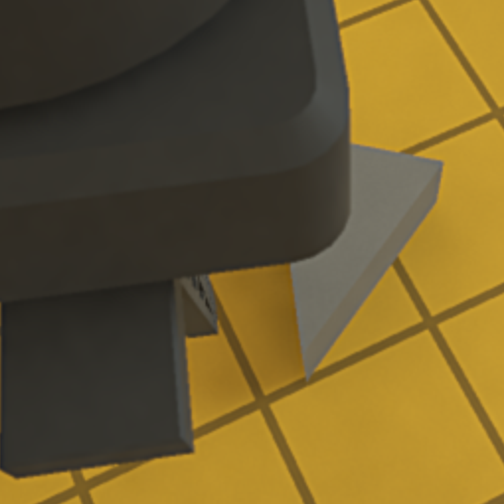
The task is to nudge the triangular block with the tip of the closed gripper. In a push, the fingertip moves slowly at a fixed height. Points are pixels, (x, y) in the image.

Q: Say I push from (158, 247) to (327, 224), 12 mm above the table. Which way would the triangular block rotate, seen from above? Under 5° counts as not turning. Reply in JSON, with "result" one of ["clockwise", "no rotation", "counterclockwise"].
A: {"result": "no rotation"}
